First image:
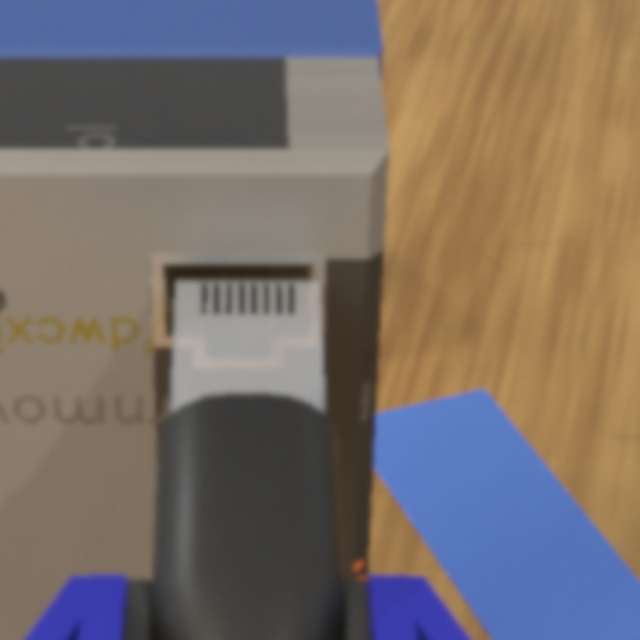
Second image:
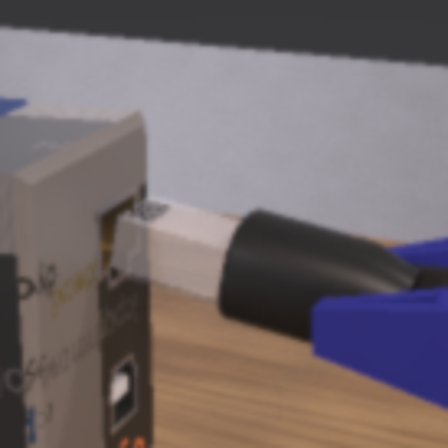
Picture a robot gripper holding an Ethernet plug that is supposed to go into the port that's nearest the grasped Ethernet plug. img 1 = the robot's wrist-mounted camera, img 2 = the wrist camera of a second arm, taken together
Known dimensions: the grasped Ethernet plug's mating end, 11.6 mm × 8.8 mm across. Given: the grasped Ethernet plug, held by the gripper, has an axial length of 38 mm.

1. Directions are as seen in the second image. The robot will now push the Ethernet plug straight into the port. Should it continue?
No. Tilt the Ethernet plug's back end 11 deg up in the image and 3 deg towards the camera, pivoting on its tip. Shift the Ethernet plug 0.8 mm towards the camera. Then guide it straight in.
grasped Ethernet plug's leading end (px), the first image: (247, 308)
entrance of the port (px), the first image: (238, 300)
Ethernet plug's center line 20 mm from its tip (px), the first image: (247, 498)
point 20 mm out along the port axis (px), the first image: (236, 450)
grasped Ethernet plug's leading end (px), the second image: (129, 230)
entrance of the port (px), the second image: (118, 231)
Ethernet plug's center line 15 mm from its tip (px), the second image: (237, 261)
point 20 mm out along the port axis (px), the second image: (266, 243)
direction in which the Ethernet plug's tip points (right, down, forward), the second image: [-0.93, -0.28, 0.25]
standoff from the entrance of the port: 1.2 mm
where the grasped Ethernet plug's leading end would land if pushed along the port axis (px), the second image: (120, 229)
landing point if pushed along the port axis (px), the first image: (247, 300)
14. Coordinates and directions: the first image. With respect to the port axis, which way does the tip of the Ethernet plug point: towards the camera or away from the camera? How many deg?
11 deg towards
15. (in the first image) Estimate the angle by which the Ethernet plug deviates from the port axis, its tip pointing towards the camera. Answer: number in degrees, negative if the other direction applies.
11
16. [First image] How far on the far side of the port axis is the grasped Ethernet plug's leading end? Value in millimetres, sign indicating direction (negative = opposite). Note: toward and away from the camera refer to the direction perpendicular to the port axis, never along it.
0.0
